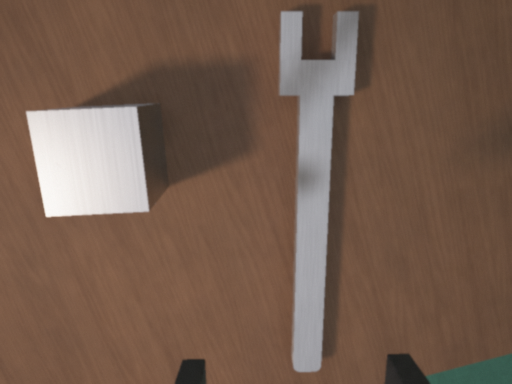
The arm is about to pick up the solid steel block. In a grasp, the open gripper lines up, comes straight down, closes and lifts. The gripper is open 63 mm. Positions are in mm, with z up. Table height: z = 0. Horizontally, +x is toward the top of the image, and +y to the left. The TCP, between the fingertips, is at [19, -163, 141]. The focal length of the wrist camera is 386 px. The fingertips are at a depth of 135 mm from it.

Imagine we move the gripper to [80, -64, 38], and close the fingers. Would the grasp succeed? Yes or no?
Yes

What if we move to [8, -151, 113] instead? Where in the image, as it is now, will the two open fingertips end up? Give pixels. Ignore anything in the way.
[184, 352] and [331, 348]

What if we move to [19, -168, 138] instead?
[219, 370] and [394, 365]

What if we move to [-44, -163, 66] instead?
[222, 376] and [331, 373]

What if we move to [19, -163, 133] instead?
[208, 361] and [377, 357]
